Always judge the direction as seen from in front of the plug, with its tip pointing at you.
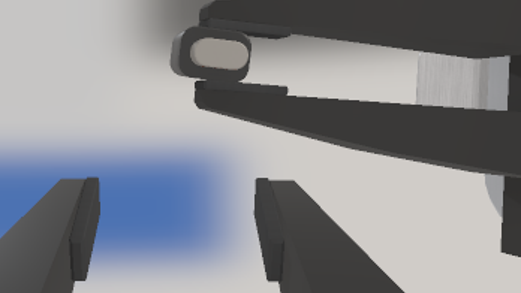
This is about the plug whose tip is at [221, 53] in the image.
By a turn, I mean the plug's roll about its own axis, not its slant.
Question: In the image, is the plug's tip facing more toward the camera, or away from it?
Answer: Toward

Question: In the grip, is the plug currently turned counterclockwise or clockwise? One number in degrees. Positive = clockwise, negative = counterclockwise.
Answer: 3
